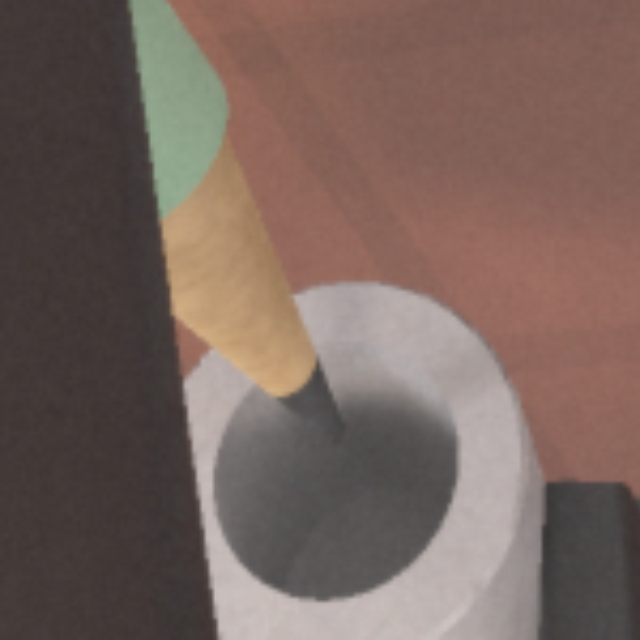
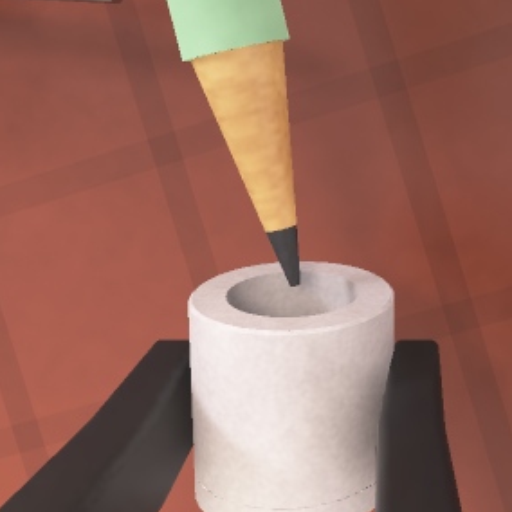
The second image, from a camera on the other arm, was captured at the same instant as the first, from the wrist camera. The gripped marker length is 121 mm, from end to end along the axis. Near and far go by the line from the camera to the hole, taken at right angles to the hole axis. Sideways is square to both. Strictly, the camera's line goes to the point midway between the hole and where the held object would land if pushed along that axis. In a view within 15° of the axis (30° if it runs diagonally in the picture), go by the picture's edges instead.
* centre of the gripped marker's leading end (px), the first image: [336, 434]
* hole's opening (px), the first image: [335, 466]
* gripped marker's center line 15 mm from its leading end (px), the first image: [235, 294]
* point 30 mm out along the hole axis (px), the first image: [234, 221]
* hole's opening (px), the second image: [293, 293]
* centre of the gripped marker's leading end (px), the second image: [295, 285]
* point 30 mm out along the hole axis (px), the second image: [290, 47]
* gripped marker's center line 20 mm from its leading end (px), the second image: [256, 127]
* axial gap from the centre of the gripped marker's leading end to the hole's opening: 0.3 mm
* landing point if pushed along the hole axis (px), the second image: [295, 287]
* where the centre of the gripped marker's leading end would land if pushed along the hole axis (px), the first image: [337, 436]

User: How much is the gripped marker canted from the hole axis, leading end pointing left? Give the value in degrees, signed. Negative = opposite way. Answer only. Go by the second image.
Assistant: -13

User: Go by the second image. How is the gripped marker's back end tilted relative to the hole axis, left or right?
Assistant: left

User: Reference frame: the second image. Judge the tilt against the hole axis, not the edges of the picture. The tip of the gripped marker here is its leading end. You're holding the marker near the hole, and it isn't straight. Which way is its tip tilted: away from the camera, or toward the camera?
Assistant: toward

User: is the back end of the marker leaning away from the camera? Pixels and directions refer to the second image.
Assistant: yes

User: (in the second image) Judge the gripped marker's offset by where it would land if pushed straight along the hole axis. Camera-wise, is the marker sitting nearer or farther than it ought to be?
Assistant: farther

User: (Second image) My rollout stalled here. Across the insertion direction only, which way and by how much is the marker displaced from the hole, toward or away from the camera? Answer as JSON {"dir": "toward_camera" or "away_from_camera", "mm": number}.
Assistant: {"dir": "away_from_camera", "mm": 1.8}
